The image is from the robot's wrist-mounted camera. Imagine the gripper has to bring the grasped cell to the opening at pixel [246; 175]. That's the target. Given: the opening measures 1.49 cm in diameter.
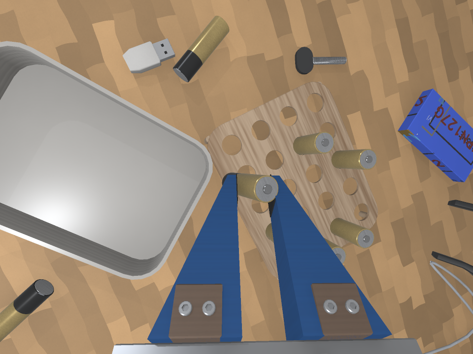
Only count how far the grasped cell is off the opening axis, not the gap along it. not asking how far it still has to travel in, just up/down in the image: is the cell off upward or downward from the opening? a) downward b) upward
a

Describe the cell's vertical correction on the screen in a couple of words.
Move it up

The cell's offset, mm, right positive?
-13.2 mm

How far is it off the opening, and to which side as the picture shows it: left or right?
13.2 mm to the left

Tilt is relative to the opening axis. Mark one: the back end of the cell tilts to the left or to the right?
right

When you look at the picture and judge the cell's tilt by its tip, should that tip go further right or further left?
The tip should go further right.
